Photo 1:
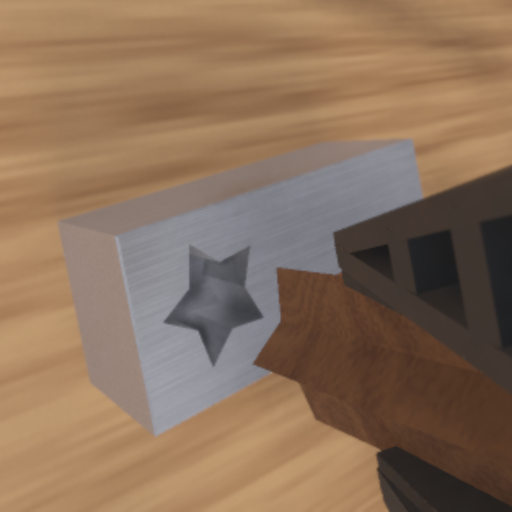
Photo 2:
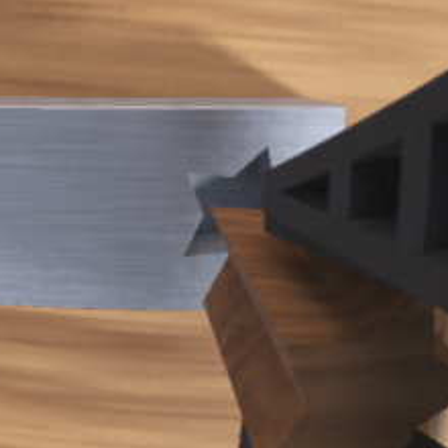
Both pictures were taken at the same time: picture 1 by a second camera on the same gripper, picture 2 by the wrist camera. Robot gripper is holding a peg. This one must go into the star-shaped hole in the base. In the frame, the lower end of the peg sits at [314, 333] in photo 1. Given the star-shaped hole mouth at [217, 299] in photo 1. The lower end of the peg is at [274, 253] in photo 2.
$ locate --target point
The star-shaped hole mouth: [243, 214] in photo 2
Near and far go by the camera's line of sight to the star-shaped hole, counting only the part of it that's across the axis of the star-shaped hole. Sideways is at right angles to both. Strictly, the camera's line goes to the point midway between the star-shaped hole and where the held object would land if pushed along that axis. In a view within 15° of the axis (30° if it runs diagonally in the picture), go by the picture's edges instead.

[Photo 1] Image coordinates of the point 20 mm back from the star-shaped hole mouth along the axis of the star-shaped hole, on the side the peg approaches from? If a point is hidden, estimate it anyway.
[302, 328]

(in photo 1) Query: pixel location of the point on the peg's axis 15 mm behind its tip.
[405, 358]

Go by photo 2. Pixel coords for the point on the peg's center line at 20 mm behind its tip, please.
[321, 322]

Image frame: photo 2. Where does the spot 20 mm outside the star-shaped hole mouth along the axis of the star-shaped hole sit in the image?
[268, 248]

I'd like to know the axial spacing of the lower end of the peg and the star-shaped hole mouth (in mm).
22

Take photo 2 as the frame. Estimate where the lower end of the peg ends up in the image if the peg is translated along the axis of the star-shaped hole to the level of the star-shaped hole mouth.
[244, 214]

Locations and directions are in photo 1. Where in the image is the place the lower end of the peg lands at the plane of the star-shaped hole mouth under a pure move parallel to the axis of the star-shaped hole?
[216, 299]

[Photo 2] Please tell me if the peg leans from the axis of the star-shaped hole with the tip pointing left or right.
left

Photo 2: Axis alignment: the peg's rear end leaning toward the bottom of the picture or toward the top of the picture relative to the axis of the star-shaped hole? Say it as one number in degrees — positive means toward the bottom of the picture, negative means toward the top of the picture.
6

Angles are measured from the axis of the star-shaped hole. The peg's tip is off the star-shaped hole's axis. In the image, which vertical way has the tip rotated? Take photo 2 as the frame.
Up
